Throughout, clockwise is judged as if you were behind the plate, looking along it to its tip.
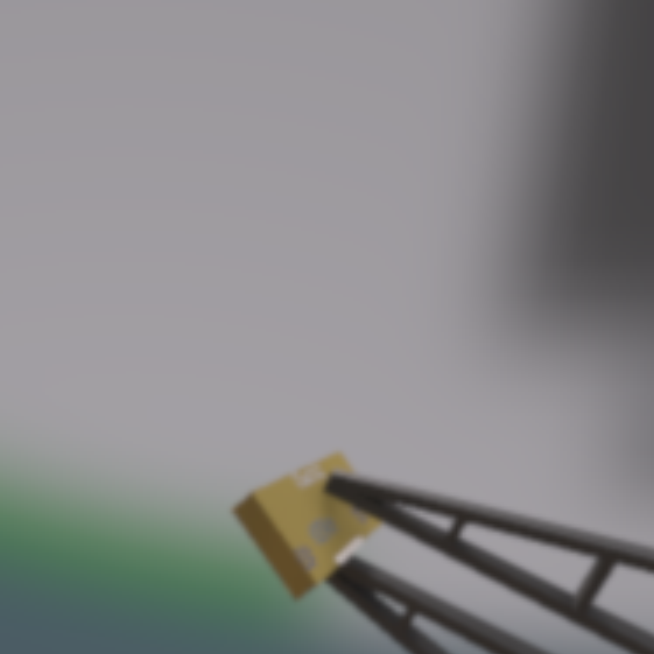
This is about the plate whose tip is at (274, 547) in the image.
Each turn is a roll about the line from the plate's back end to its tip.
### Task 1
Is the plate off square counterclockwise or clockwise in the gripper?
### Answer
Counterclockwise
